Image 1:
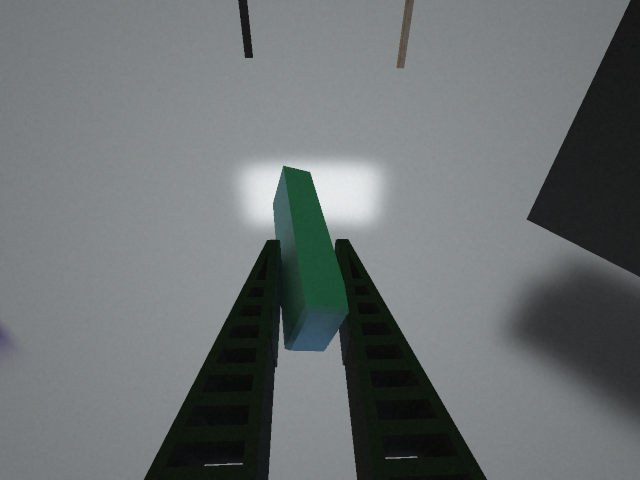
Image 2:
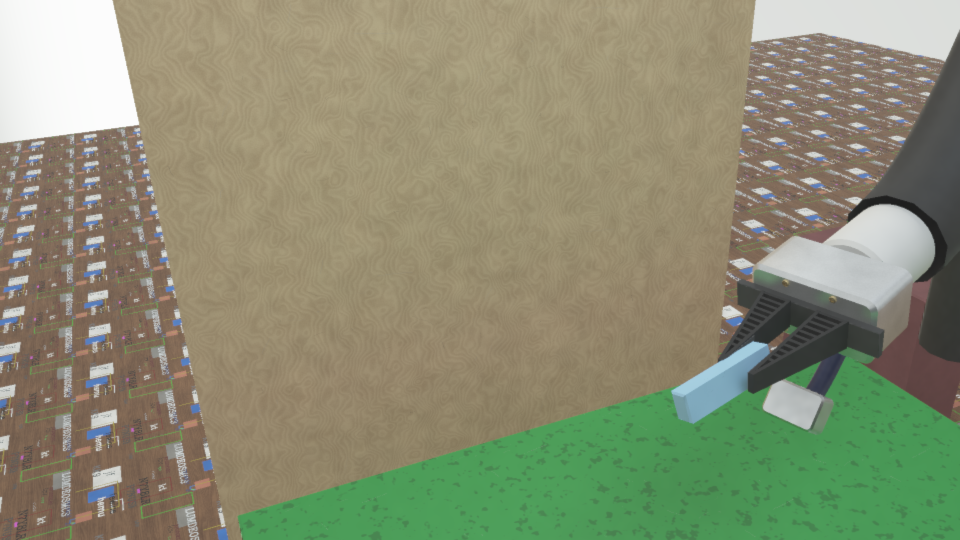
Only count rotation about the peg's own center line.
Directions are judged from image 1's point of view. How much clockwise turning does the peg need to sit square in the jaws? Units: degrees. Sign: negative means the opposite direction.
-17
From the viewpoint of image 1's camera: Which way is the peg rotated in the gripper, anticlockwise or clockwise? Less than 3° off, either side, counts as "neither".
clockwise
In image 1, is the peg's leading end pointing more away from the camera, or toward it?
away
